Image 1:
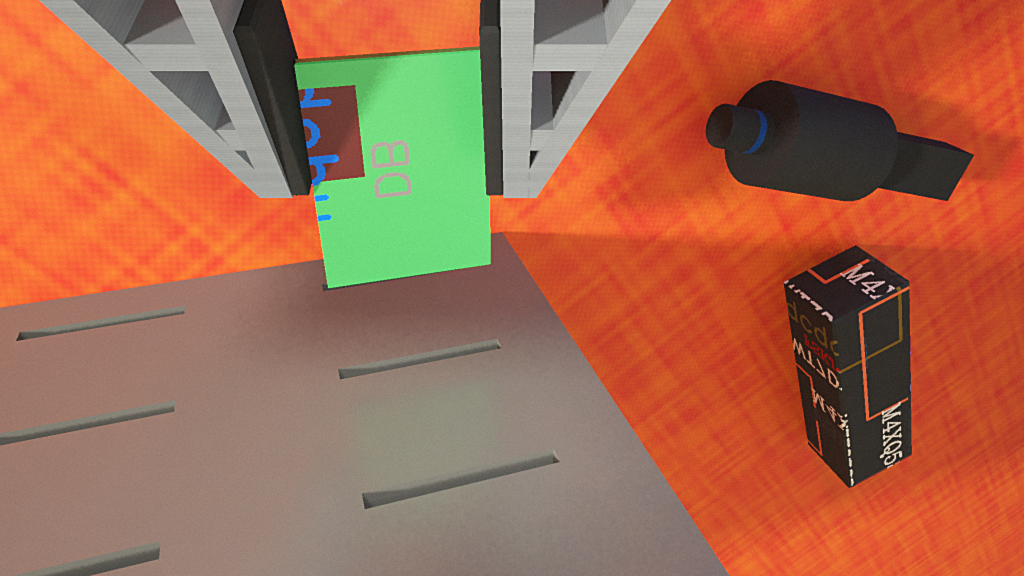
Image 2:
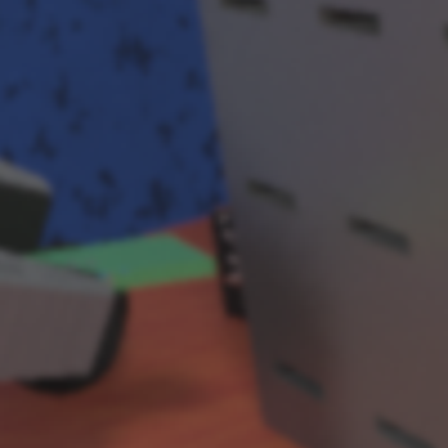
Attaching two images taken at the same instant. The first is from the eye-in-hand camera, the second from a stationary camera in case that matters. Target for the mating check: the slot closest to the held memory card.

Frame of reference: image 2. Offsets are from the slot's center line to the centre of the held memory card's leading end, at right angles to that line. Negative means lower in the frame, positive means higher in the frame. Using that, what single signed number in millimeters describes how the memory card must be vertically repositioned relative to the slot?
+6 mm
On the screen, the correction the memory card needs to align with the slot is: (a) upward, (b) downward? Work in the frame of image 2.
(a) upward
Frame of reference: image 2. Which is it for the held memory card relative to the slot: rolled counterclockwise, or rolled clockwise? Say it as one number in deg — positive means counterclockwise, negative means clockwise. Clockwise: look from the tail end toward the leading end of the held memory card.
-0.9
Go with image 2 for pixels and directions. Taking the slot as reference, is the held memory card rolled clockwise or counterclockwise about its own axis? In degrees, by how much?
clockwise, 0.9°
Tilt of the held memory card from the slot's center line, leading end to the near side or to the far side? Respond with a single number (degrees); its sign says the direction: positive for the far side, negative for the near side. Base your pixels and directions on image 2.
-0.2
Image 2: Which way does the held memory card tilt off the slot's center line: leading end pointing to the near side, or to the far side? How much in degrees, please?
near side, 0.2°
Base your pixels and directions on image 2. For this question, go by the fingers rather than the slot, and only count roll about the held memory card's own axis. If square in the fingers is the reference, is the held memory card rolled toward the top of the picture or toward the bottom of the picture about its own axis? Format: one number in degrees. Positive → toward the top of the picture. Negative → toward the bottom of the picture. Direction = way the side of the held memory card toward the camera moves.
+17.0
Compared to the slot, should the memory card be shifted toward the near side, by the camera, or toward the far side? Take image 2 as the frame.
Toward the near side, 1 mm.
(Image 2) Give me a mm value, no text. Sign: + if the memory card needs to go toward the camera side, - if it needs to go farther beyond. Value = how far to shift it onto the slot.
1
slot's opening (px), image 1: x=421, y=358
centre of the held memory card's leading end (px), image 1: x=410, y=273
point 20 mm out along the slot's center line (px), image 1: x=411, y=240
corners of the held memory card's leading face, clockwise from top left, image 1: x=327, y=281, x=486, y=258, x=490, y=265, x=328, y=289
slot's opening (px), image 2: x=270, y=195
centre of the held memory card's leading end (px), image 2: x=192, y=253
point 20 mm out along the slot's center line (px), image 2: x=122, y=220
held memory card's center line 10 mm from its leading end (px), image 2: x=117, y=265
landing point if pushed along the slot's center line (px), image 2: x=276, y=239
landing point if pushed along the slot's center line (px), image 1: x=415, y=336
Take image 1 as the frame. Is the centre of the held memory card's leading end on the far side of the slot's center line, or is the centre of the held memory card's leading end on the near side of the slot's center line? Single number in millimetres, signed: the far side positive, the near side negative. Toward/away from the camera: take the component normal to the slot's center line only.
+6
